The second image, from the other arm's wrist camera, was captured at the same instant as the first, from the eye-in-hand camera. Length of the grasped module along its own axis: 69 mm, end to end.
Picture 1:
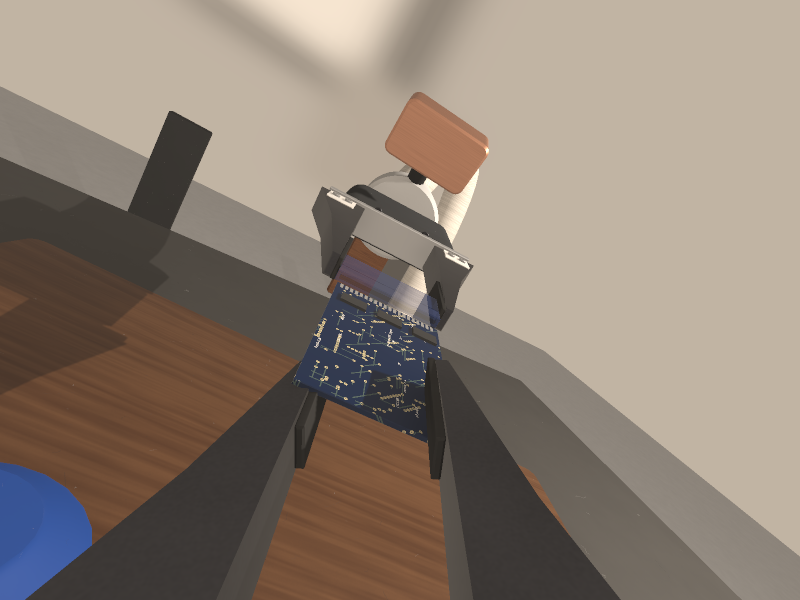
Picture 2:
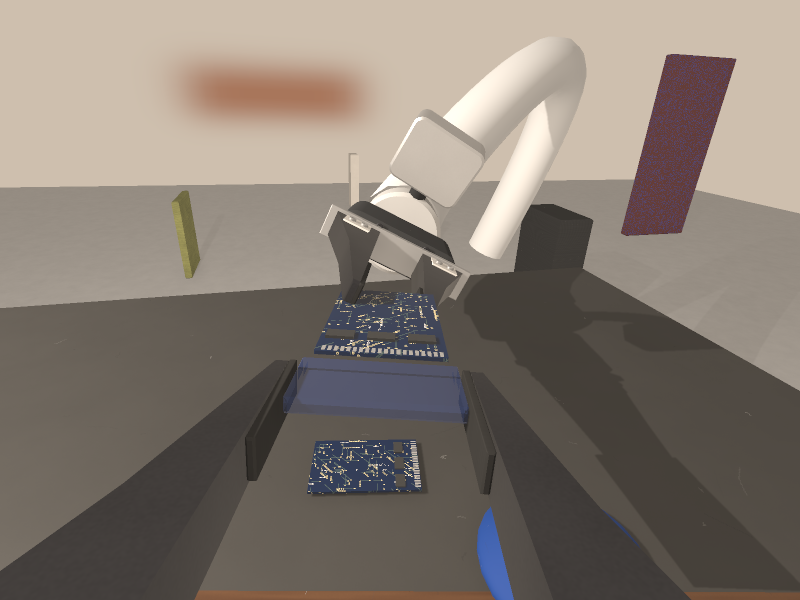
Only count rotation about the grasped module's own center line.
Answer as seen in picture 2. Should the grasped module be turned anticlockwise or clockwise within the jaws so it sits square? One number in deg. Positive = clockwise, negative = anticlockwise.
23
